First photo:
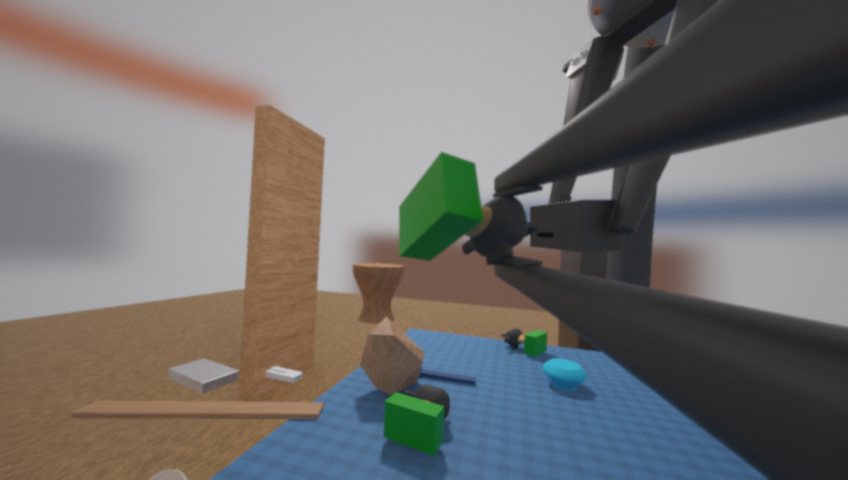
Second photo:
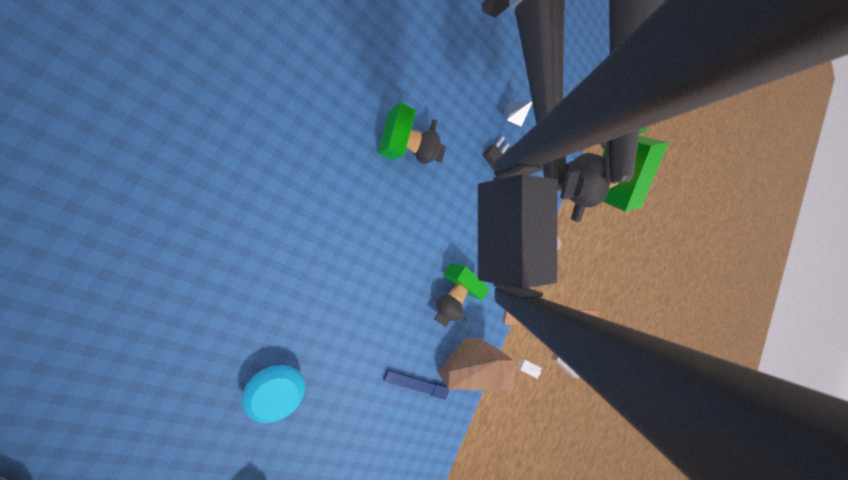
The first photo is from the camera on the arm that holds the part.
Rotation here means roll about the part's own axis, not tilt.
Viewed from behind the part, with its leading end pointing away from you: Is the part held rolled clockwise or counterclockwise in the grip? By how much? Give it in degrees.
26 degrees counterclockwise
